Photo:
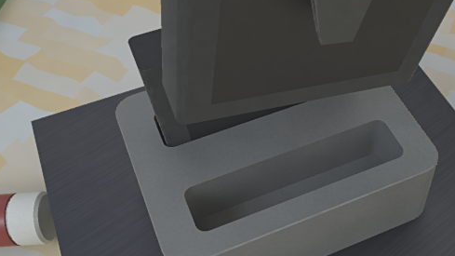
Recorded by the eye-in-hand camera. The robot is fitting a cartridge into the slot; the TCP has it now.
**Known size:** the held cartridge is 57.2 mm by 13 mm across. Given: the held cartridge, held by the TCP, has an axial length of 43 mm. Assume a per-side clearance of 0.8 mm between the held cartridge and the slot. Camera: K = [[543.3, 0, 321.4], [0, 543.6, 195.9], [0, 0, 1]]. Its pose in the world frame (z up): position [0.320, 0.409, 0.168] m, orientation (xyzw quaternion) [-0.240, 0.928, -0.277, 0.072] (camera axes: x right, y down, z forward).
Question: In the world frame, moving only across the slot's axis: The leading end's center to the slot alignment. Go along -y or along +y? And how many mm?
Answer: +y, 4.6 mm

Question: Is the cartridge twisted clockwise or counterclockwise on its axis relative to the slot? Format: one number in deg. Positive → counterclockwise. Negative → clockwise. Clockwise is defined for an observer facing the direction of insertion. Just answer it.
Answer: -1

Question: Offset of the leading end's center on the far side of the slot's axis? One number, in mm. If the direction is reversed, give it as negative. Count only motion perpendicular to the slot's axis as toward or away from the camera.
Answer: 4.9

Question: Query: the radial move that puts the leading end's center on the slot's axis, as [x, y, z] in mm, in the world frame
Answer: [-1.8, 4.6, 0.0]

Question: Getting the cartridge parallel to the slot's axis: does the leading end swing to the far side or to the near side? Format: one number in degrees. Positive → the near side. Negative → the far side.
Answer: 4

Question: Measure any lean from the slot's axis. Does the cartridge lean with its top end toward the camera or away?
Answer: toward

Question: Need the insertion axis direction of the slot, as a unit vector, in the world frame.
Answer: [0.00, 0.00, -1.00]

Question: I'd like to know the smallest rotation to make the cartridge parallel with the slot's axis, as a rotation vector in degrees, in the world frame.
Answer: [-4, 13, 0]

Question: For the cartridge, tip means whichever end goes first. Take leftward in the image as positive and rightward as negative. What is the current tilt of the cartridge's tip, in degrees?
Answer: 13°
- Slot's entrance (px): (296,171)
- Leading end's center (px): (295,79)
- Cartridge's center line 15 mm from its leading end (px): (309,29)
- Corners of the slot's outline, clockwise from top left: (181,190), (381,117), (407,154), (198,234)
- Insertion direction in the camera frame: [0.00, 0.55, 0.84]
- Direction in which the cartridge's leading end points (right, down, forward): [-0.23, 0.49, 0.84]
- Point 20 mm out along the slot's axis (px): (293,121)
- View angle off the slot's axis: 36°
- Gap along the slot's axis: 28.8 mm
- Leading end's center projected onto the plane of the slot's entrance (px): (299,157)
